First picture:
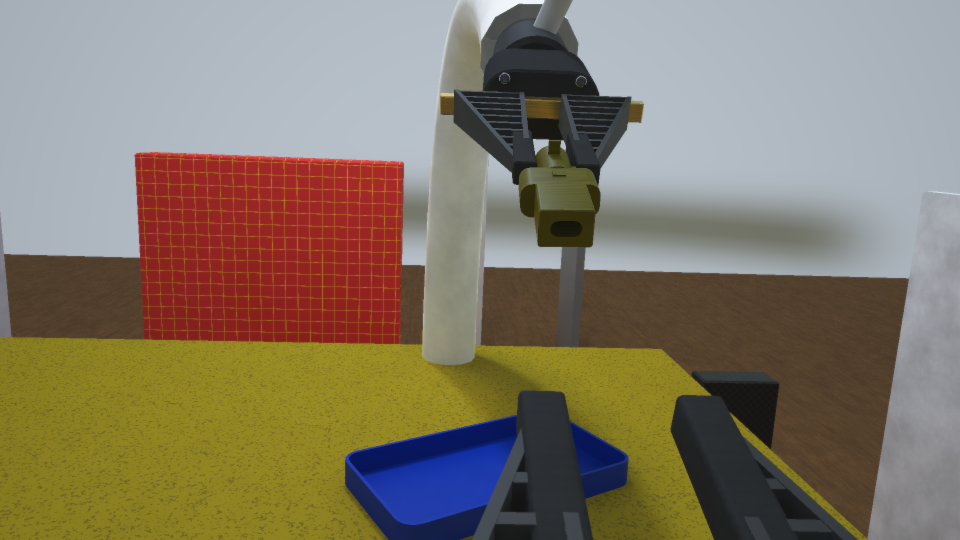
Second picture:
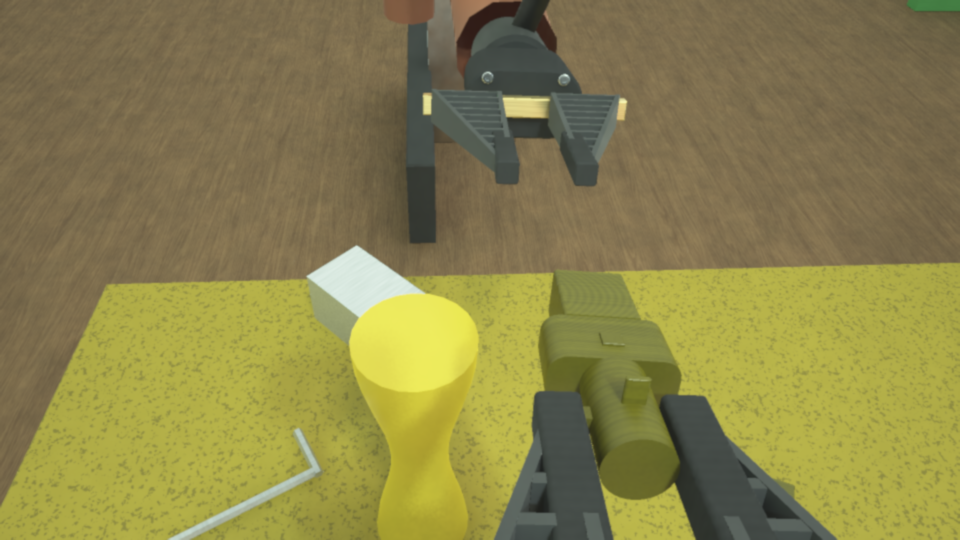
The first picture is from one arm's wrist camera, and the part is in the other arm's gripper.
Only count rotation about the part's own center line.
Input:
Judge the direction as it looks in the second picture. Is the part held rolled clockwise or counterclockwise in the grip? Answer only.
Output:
Clockwise
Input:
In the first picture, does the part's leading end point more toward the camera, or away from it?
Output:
Toward
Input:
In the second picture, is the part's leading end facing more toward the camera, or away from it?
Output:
Away
